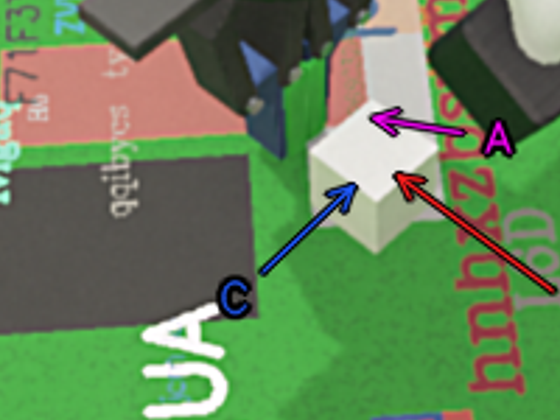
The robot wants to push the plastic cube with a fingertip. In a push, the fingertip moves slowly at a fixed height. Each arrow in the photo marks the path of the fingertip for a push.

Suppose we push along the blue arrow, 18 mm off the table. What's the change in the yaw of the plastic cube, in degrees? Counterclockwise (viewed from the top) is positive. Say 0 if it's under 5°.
0
